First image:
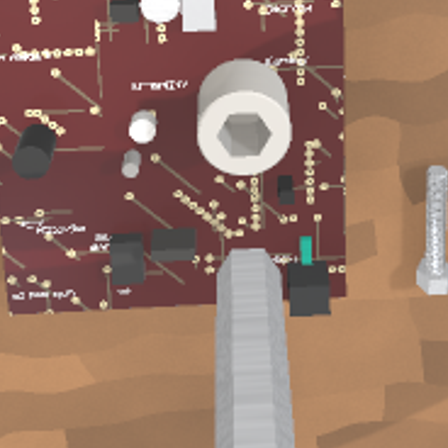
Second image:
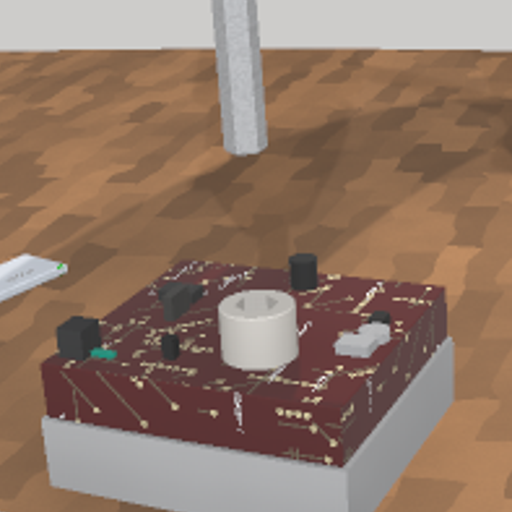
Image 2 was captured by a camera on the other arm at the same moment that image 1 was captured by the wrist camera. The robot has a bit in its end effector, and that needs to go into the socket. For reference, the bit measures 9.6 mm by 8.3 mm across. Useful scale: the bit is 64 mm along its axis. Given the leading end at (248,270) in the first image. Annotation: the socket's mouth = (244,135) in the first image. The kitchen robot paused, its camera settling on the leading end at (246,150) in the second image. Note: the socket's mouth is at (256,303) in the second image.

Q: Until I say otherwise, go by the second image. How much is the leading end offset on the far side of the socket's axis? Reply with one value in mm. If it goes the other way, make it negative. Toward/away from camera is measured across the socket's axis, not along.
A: 0.1
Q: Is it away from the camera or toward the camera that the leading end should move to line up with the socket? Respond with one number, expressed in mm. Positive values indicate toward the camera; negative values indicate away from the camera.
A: 0.1
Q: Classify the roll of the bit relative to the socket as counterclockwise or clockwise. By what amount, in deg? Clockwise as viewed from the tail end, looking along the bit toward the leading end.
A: 0 degrees
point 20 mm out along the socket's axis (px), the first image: (246,202)
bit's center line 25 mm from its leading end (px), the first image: (253,411)
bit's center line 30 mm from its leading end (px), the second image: (235,15)
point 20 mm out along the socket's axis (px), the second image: (250,220)
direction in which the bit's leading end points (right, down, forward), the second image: [0.09, 0.93, 0.35]
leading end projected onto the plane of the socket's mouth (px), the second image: (258,303)
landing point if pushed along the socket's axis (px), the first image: (243,134)
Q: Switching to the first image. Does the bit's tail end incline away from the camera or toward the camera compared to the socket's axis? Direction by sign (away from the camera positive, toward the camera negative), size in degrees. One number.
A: 0
